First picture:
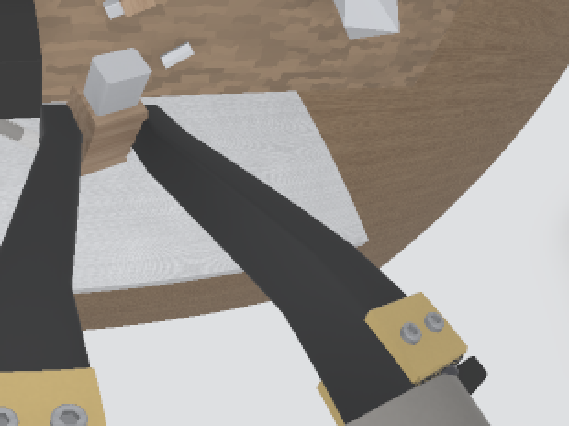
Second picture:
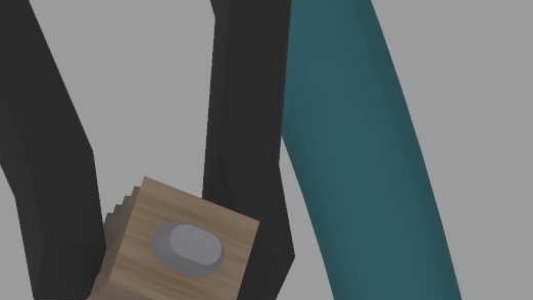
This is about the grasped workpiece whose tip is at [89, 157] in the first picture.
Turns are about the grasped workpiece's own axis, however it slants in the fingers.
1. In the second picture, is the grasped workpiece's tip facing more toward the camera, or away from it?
Toward

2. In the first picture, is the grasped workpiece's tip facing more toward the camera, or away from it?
Away

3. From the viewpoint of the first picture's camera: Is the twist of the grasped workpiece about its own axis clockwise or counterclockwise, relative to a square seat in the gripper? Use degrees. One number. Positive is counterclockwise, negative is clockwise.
18
